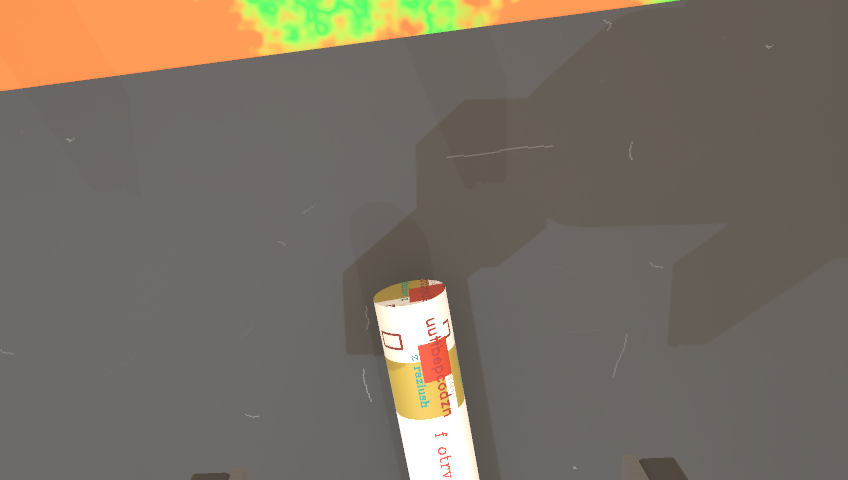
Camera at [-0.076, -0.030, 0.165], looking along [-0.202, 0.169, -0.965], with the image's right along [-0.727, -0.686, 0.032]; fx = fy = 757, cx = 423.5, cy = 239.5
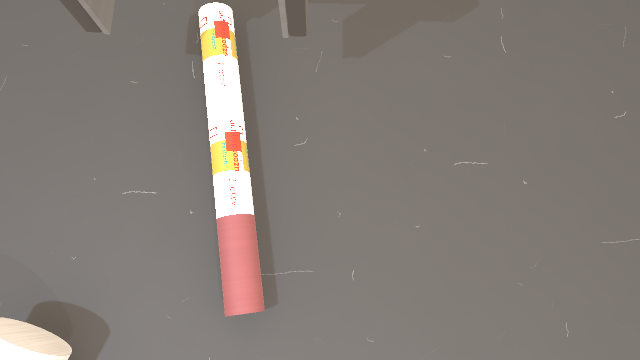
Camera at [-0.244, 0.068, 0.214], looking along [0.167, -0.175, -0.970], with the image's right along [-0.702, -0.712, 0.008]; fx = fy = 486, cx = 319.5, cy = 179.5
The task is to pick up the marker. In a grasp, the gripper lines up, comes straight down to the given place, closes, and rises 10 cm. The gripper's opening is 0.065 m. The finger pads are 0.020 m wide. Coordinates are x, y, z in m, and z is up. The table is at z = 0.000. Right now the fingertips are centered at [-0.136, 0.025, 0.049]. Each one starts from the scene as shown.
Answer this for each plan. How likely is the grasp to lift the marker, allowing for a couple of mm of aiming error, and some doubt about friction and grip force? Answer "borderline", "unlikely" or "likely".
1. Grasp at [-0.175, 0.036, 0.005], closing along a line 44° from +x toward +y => likely
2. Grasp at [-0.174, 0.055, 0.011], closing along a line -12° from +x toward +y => unlikely
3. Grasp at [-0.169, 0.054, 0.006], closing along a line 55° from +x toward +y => likely
